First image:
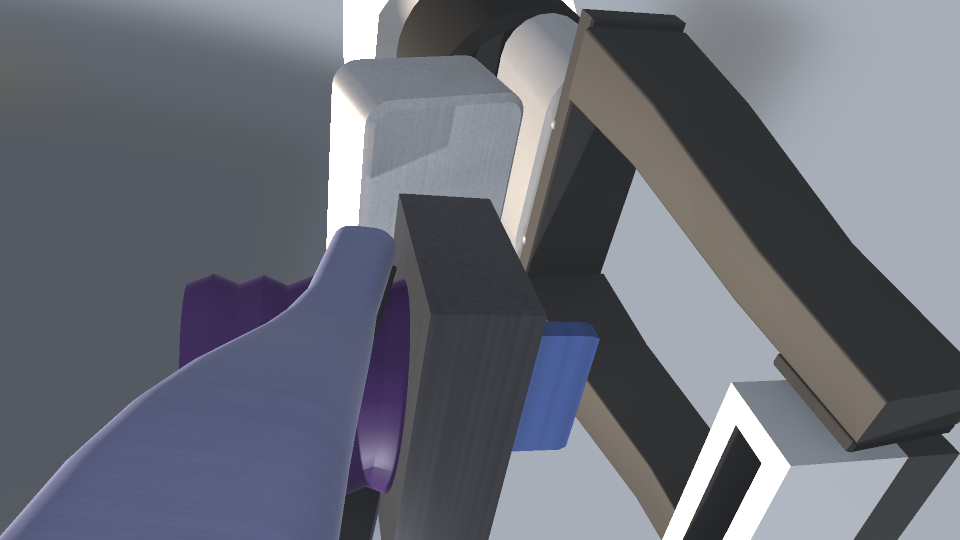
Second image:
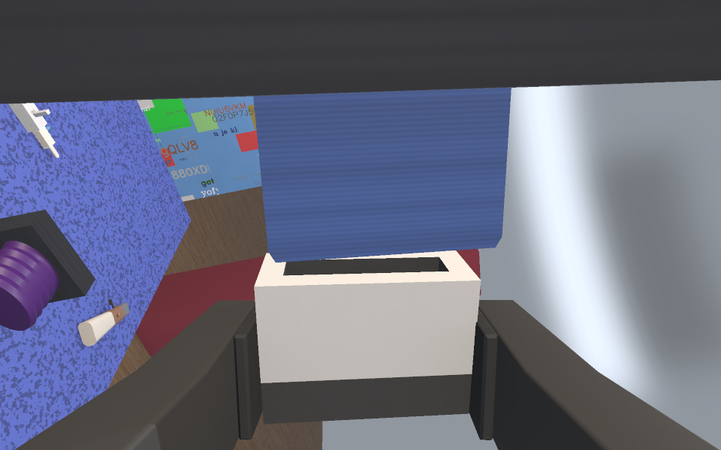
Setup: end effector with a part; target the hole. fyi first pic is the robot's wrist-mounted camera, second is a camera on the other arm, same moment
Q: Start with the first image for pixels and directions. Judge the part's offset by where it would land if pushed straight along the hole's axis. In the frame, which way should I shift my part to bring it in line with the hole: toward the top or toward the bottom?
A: bottom

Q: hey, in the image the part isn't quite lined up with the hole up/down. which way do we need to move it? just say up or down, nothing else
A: down

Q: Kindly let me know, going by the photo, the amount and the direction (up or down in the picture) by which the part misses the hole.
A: Up, 21.4 mm

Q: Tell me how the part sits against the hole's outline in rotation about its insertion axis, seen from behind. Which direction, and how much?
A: Counterclockwise, 1.7 degrees

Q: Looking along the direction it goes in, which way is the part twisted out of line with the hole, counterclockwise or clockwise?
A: It's twisted 1.7° counterclockwise out of line.

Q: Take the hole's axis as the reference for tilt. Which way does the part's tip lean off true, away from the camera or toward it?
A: Away

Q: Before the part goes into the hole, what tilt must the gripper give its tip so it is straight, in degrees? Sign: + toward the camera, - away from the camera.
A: +1.6°

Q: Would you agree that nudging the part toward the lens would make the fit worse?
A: No

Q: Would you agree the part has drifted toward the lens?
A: No

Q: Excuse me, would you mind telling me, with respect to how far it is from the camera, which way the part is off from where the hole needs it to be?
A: Too far from the camera
